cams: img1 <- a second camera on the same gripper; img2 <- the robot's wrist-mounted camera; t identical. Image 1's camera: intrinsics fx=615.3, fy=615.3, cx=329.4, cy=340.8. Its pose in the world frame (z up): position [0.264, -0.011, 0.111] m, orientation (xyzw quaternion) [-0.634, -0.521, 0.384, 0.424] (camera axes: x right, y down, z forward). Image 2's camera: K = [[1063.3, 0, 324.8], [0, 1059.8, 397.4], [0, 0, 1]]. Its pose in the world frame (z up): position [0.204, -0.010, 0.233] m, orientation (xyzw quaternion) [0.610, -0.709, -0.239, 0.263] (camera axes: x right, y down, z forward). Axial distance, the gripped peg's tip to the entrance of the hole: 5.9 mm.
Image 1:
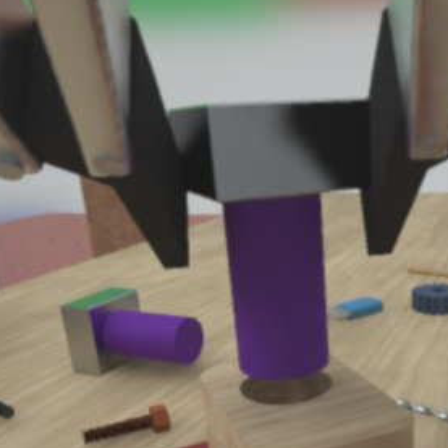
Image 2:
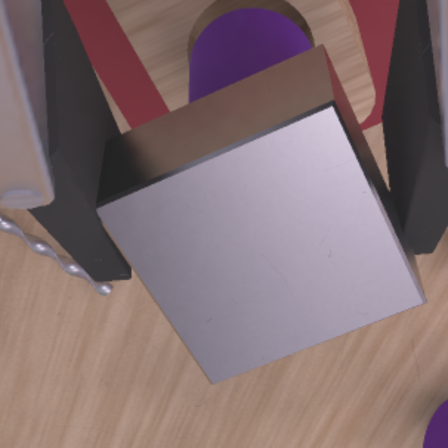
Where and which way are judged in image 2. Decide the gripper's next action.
It's lined up and straight, so slide it straight in.
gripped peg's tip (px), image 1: (284, 362)
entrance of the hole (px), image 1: (286, 384)
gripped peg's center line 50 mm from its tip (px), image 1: (267, 147)
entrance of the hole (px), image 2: (251, 54)
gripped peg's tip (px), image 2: (253, 70)
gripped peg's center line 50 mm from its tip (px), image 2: (264, 223)
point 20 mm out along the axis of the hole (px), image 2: (255, 105)
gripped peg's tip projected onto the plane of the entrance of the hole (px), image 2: (252, 56)
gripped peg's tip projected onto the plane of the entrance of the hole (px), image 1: (286, 383)
